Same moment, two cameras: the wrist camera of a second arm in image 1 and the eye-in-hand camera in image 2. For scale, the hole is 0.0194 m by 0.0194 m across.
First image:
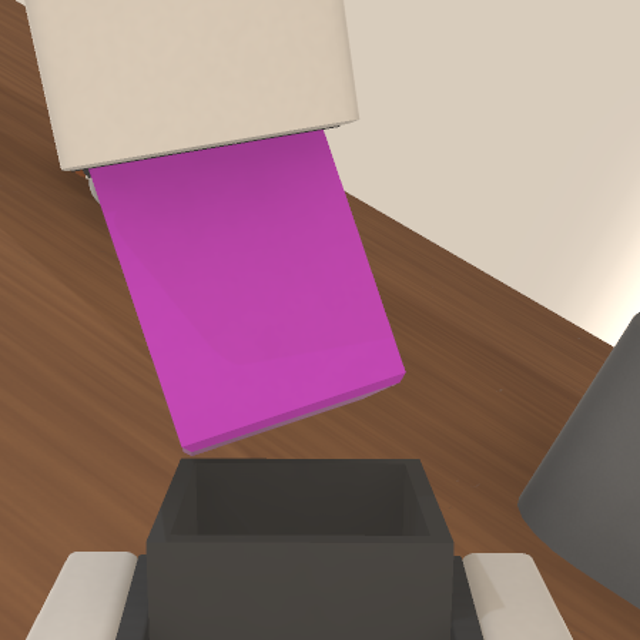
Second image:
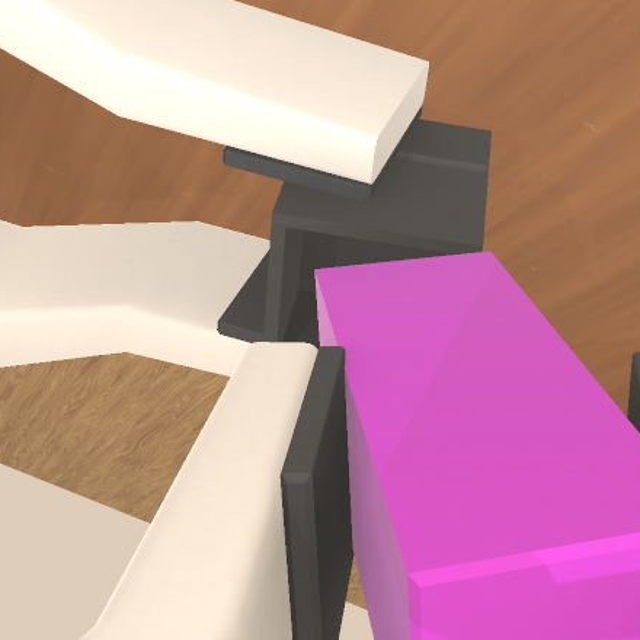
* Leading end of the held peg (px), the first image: (286, 422)
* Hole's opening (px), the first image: (300, 495)
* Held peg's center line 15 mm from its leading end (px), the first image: (231, 259)
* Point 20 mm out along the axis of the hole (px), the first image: (301, 253)
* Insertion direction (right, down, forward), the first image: [0.00, 0.97, 0.24]
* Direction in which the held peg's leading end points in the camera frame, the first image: [0.32, 0.95, -0.01]
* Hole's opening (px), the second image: (367, 311)
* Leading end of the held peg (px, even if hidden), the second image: (406, 339)
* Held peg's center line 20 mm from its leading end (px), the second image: (447, 427)
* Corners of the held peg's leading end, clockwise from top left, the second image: (320, 272), (483, 255), (486, 402), (330, 424)
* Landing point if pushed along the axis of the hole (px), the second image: (411, 310)
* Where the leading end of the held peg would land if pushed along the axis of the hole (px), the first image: (286, 478)
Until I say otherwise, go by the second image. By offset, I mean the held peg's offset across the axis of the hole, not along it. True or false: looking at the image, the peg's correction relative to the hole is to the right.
False
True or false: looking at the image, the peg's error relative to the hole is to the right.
True
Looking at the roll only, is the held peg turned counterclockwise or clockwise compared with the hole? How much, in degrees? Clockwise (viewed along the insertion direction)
Counterclockwise, 9°
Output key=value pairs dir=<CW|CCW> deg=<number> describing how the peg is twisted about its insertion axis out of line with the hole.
dir=CCW deg=9
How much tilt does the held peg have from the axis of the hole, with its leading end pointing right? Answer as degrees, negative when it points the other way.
-13
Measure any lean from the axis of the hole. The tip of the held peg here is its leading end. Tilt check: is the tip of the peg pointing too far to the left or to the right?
left
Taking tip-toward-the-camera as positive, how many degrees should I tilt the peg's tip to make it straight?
20 degrees
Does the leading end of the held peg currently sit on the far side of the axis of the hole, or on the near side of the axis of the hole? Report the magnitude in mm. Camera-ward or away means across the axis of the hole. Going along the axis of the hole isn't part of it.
Near side, 1 mm
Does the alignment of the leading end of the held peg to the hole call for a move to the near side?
No
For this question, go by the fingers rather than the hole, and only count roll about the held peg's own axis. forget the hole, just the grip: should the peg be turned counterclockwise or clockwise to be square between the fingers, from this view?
clockwise
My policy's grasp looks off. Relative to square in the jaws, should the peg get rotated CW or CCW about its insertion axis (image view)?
CW
